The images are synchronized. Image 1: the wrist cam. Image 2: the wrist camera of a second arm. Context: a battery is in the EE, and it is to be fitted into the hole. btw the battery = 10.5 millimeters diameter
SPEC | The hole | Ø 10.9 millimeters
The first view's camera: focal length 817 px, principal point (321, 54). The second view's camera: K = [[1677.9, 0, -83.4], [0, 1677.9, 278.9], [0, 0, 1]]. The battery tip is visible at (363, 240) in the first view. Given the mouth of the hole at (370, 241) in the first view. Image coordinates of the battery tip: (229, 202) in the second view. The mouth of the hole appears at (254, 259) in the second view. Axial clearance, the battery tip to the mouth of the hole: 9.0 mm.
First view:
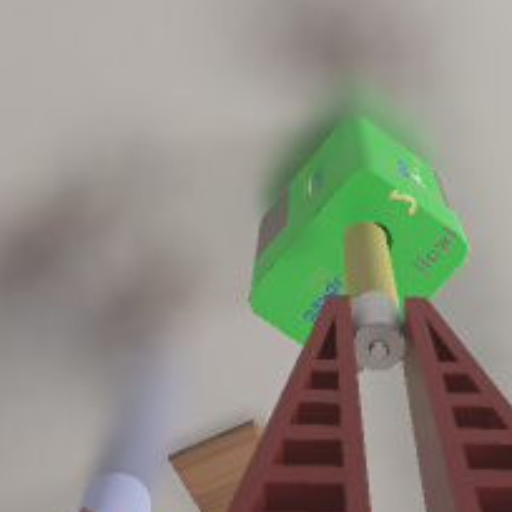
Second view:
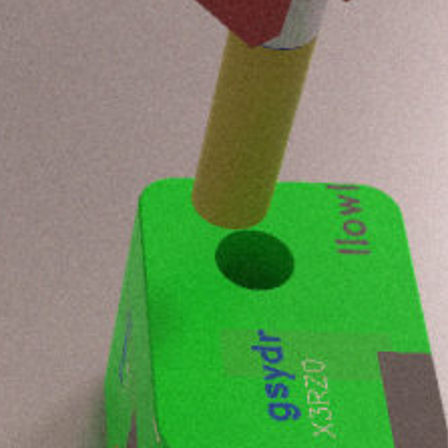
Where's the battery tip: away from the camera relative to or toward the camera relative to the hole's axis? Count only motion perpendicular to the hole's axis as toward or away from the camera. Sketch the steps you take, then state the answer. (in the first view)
The first view: leading end at (363, 240), hole at (370, 241)
The second view: leading end at (229, 202), hole at (254, 259)
Let g be the gap along the axis, d the offset away from the first view's camera, and s the offset to the right in the first view
s ≈ -1.6 mm
In the first view it looks -0.5 mm out along the axis: 0.45 g + 0.9 d + 0.01 s = -0.5
In the second view it looks 6.6 mm out along the axis: 0.67 g - 0.33 d + 0.67 s = 6.6
Solving: g = 9.0 mm, d = -5.0 mm
Final answer: toward

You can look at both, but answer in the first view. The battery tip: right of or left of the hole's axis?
left
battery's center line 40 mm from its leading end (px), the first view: (376, 335)
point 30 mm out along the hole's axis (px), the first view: (380, 305)
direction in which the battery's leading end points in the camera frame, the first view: [-0.01, -0.23, 0.97]
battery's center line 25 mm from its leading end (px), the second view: (264, 65)
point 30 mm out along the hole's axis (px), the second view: (298, 103)
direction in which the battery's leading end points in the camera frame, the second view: [-0.03, 0.63, 0.77]
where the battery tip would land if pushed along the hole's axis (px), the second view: (218, 245)
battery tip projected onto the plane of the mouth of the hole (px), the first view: (361, 224)

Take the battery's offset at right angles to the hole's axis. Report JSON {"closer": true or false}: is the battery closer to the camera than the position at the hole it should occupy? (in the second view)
{"closer": false}
